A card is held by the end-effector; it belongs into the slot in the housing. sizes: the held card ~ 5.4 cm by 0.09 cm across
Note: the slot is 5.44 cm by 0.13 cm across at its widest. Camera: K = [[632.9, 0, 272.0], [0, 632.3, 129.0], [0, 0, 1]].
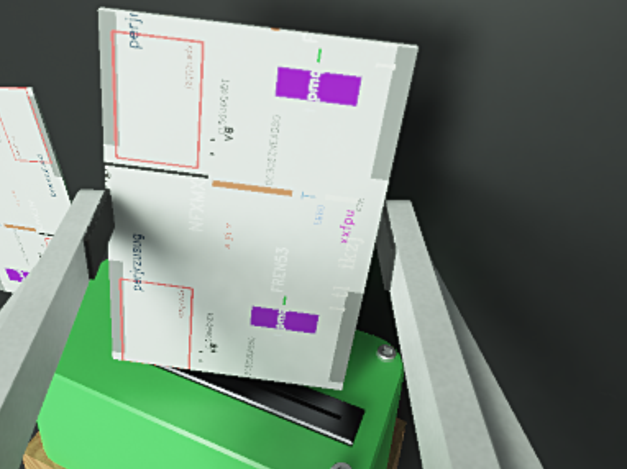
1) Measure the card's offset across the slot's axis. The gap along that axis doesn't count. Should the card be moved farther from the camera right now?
Yes

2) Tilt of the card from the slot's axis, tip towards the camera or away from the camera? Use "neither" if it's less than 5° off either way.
neither

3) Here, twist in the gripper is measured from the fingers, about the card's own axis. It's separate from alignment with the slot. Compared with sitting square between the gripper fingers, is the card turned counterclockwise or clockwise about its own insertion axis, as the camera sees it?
Clockwise

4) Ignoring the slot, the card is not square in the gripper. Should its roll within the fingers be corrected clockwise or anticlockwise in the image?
Anticlockwise

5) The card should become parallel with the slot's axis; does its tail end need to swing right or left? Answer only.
left

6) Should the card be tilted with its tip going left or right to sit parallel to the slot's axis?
right

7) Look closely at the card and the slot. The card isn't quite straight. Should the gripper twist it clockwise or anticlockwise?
clockwise

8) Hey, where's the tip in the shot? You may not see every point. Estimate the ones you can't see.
(226, 373)

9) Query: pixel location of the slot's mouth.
(233, 375)

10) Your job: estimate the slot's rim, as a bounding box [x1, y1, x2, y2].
[141, 337, 337, 418]

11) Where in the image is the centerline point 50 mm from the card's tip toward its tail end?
(242, 200)

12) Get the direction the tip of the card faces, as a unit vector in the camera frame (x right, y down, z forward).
[-0.09, 0.87, 0.49]

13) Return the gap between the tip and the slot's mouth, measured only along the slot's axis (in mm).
3.9 mm

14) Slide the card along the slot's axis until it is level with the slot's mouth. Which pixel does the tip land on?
(227, 384)

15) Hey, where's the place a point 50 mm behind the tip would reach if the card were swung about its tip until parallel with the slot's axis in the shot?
(224, 198)
